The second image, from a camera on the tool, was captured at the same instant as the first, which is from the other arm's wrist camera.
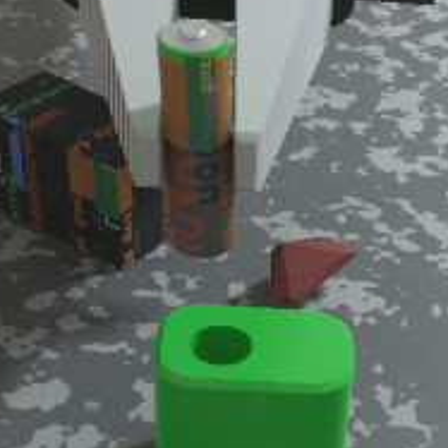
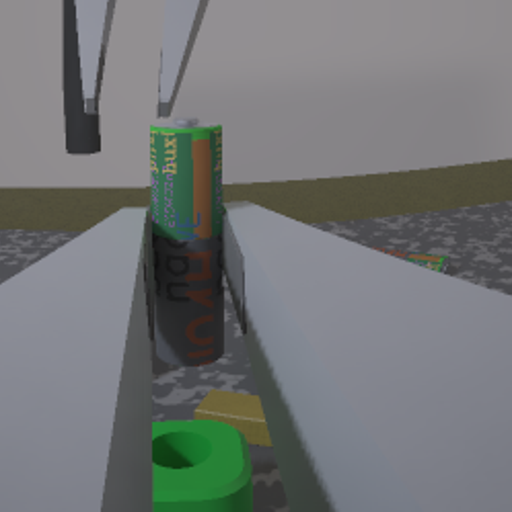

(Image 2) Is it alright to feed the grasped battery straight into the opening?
No. Swing the grasped battery's rear end 2° left, pivoting on its lower end. Move the grasped battery 4.3 mm left and 2.5 mm farther from the camera. Then push it straight in.
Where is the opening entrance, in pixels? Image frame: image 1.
(221, 345)
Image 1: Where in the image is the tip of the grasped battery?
(203, 241)
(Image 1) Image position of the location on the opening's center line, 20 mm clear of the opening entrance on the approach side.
(222, 278)
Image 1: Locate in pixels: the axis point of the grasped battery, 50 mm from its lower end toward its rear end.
(192, 35)
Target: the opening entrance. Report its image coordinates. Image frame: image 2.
(179, 449)
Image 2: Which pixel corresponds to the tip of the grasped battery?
(190, 352)
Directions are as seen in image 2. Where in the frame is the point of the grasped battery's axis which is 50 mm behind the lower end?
(185, 124)
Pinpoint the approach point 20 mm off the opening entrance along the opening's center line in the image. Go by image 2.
(172, 381)
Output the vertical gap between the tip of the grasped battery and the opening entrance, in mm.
28.6 mm
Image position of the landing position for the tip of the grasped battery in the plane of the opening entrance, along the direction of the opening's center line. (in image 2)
(198, 454)
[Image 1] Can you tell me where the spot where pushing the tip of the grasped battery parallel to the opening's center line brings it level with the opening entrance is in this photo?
(203, 338)
